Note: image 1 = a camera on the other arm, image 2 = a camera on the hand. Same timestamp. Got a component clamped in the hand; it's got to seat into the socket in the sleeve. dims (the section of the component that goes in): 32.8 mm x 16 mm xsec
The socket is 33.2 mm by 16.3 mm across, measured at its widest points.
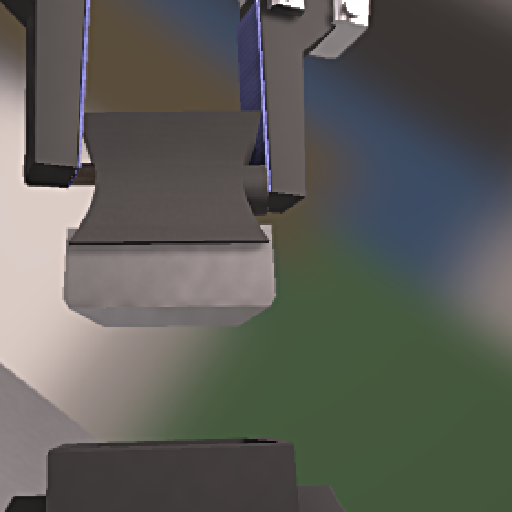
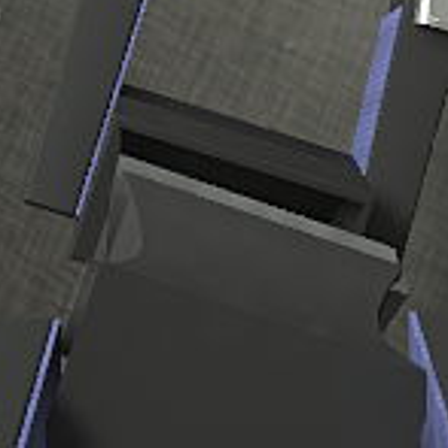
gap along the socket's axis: 19.1 mm
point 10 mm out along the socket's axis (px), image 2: (227,253)
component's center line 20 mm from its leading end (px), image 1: (170,201)
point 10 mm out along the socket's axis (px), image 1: (169,376)
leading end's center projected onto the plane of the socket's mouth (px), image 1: (173,443)
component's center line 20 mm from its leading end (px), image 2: (234,350)

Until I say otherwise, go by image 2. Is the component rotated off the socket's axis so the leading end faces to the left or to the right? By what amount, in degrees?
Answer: 4° right

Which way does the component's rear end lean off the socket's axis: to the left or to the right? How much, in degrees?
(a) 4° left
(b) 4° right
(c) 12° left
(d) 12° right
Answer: a
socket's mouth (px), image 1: (171,442)

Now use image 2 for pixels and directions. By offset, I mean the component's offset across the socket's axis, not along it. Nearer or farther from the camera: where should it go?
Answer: farther
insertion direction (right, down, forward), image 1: [0.03, 0.95, -0.32]
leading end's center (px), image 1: (170,317)
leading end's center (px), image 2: (233,263)
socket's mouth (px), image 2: (224,227)

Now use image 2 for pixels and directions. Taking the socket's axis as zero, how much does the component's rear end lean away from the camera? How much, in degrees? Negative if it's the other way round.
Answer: +5

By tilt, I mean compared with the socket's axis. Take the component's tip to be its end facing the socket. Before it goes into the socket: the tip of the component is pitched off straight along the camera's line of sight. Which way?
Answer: Toward the lens
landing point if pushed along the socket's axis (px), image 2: (225,214)

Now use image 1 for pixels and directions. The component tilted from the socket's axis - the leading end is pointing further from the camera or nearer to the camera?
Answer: nearer

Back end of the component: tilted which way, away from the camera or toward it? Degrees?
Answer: Away from the camera, 6°
